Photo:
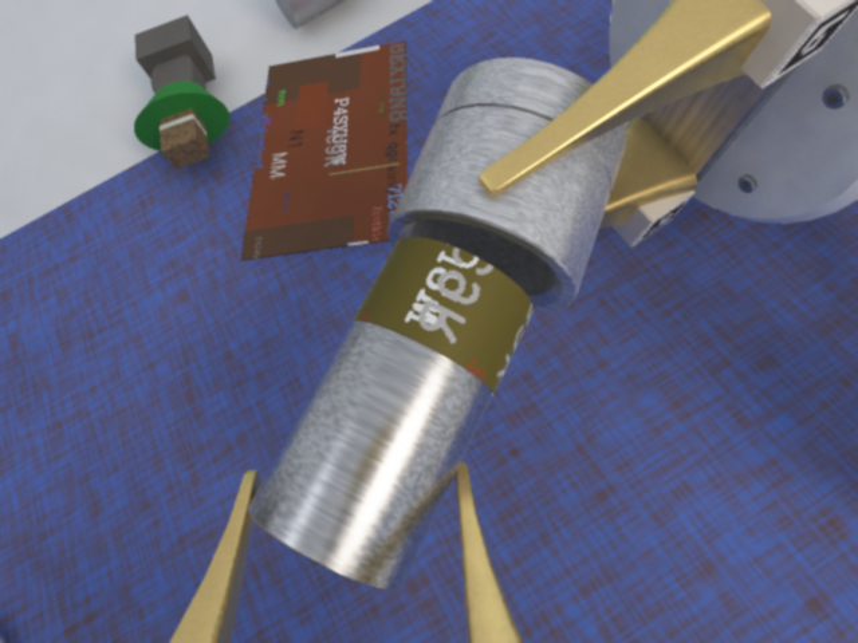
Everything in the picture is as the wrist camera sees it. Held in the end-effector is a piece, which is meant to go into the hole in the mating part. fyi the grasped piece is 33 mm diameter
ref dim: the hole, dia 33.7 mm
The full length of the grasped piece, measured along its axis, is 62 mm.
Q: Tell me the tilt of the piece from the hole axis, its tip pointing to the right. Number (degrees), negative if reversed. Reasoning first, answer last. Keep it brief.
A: Tip at [463, 279]
50 mm back along its center line: [351, 494]
If it were straight, that would be at [374, 505]
The difference has a component of 25.0 px to the left
At about 5.12 px/mm, that's 25.0 / 5.12 = 4.9 mm
Its tail end leans asin(4.9 / 50) = 6° that way, so its tip points to the right
Answer: 6
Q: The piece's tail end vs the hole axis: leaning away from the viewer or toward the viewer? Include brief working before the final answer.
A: If it were straight, the piece would be seen about 69° from end-on
It's seen about 71° from end-on
Its tail end leans 71 - 69 = 2° away from the viewer, so its tip points toward the viewer
Answer: away
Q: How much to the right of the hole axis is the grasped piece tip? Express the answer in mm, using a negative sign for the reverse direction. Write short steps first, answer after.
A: Tip at [463, 279], hole at [478, 267]
Gap along the axis ≈ 4.0 mm
Pushed straight in, it lands at [469, 263]
Its miss has a component of 10.1 px to the left
Scale that way ≈ 4.57 px/mm
Offset = 10.1 / 4.57 = 2.2 mm
Answer: -2.2
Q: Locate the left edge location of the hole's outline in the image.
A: [407, 240]
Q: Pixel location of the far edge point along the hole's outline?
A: [468, 291]
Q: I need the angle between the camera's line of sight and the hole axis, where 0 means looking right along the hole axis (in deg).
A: 68
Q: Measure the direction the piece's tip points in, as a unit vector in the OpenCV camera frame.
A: [0.45, -0.86, 0.23]
